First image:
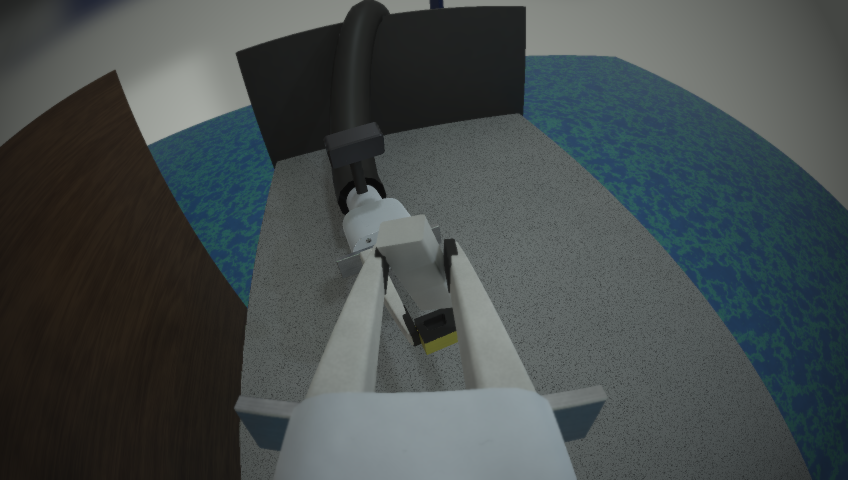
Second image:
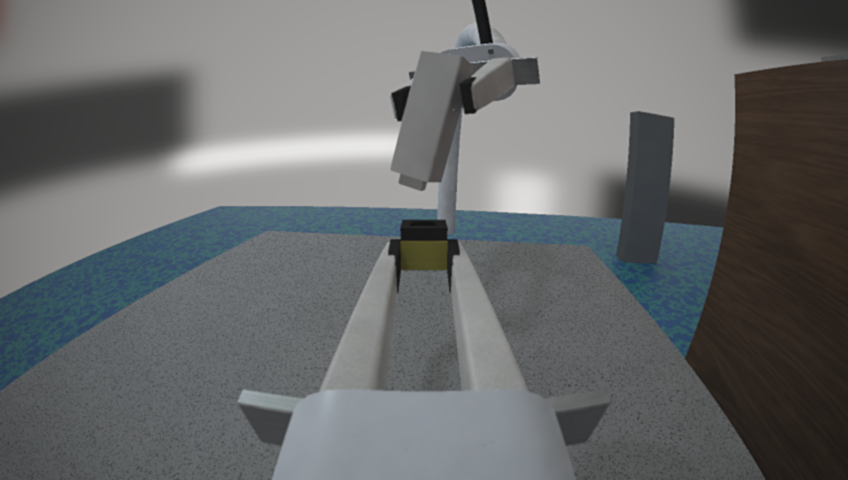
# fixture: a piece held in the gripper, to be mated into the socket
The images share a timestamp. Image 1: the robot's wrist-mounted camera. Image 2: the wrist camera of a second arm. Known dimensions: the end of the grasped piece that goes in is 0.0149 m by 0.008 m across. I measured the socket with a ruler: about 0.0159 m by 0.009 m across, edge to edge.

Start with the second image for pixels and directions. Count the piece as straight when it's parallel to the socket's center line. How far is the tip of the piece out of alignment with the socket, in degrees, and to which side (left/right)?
14.5 degrees, left

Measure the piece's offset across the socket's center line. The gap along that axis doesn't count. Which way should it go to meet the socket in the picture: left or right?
Right

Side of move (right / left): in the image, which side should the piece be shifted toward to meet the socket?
Right

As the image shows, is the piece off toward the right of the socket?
No
